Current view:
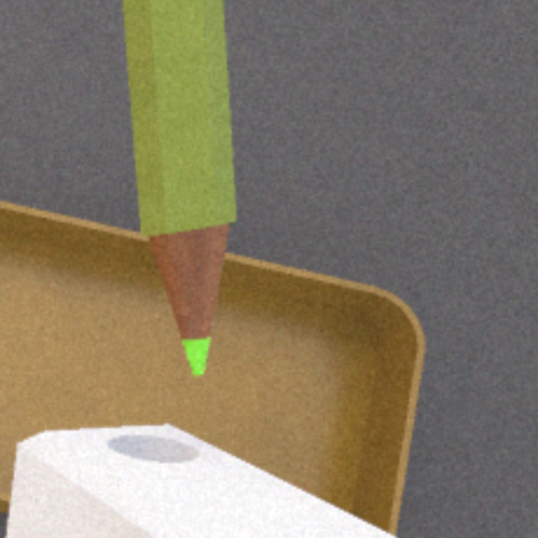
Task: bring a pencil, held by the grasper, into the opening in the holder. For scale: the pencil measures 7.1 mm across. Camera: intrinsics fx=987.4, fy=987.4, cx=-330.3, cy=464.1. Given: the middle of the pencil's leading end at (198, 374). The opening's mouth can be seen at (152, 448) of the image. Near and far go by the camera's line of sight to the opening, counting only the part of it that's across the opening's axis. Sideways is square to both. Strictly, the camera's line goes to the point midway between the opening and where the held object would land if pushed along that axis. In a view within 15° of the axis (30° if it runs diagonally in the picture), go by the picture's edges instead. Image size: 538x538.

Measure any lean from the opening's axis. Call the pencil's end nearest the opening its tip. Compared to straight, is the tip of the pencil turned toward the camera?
Yes
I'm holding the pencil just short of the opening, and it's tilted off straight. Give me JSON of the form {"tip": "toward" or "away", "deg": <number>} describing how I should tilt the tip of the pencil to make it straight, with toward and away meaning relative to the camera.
{"tip": "away", "deg": 3.9}
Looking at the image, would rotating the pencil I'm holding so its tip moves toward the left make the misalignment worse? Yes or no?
No
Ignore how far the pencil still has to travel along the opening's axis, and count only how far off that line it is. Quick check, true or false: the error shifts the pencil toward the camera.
True
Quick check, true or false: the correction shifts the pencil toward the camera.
False
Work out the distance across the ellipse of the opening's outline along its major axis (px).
95 px
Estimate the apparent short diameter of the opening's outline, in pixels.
26 px
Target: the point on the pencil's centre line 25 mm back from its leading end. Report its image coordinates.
(176, 70)
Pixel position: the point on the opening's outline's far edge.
(154, 436)
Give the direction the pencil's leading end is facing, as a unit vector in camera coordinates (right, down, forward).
[0.17, 0.97, 0.19]
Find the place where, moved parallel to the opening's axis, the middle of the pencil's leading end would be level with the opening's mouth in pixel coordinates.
(182, 459)
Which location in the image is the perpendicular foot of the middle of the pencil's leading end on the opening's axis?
(166, 365)
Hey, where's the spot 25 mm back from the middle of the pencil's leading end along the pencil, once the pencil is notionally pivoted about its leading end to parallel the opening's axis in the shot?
(257, 59)
